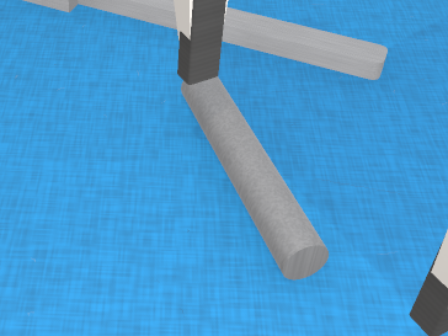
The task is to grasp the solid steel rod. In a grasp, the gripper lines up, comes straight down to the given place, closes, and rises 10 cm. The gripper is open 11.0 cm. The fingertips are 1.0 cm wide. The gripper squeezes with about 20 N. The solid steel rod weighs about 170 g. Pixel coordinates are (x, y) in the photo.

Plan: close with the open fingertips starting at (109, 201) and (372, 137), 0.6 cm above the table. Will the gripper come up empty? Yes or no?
No
